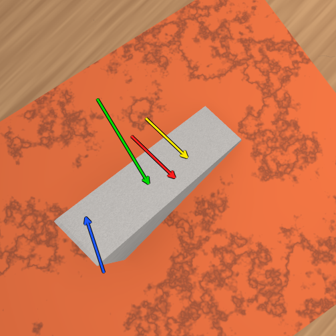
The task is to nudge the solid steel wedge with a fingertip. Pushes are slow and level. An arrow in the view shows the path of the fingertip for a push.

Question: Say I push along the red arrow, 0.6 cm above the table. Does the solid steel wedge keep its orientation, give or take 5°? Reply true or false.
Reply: false
